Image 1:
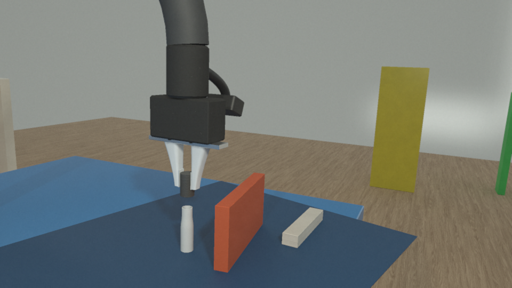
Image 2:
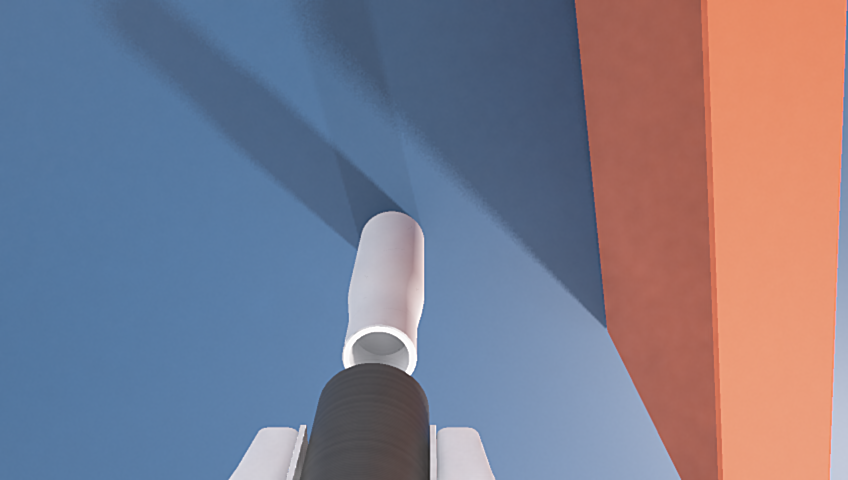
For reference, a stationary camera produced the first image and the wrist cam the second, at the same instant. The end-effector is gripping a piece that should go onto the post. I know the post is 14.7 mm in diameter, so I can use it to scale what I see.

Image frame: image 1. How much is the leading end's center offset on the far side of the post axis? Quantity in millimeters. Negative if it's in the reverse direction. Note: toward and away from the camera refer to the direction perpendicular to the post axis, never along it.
0
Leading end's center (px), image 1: x=187, y=195
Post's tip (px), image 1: x=187, y=207
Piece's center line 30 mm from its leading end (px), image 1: x=187, y=174
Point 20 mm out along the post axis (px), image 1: x=187, y=193
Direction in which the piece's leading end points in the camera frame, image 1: [-0.04, 0.98, 0.20]
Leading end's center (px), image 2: x=373, y=409
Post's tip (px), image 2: x=379, y=358
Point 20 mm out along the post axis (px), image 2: x=372, y=418
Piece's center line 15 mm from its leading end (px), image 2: x=367, y=466
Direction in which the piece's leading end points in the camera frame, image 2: [0.00, -0.37, 0.93]
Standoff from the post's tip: 17 mm
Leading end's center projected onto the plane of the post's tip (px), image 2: x=379, y=357
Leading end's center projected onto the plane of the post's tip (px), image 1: x=187, y=207
